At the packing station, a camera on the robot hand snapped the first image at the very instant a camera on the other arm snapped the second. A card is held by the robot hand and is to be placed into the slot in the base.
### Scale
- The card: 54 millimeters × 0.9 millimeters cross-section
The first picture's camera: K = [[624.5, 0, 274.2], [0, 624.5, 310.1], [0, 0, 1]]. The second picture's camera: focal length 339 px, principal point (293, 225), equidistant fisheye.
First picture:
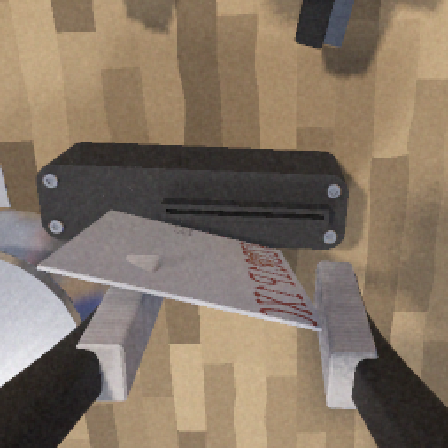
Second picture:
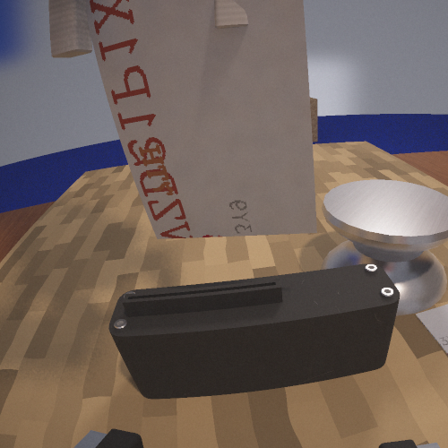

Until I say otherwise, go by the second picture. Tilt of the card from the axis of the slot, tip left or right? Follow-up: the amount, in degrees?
Right, 6°
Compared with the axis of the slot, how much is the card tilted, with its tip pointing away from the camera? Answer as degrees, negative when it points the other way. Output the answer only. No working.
11
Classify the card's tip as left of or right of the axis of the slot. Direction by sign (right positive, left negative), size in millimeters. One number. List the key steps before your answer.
Tip at (232, 235), slot at (199, 291)
Gap along the axis ≈ 21.3 mm
Pushed straight in, it lands at (239, 288)
Its miss has a component of 39.8 px right
Scale that way ≈ 2.8 px/mm
Offset = 39.8 / 2.8 = 14.2 mm
Answer: 14.2
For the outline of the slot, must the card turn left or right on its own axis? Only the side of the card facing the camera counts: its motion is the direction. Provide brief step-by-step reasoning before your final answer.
Across its tip, its midline runs from (161, 238) to (312, 232)
Matched to the slot, that would run from (157, 249) to (310, 221)
So it's rolled about 13° left
Answer: Right
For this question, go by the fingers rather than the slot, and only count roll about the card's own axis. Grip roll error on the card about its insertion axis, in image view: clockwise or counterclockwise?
clockwise
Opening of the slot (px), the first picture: (245, 214)
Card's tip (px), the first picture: (197, 231)
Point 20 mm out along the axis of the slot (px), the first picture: (242, 233)
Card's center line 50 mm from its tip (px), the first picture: (192, 262)
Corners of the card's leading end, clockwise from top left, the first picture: (115, 210), (275, 249), (274, 251), (115, 213)
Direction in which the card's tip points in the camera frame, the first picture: [-0.10, -0.27, 0.96]
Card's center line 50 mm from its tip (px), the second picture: (198, 82)
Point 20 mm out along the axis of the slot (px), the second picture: (189, 243)
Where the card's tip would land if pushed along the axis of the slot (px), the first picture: (203, 211)
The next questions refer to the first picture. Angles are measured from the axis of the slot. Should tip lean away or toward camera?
toward
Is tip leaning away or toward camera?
away
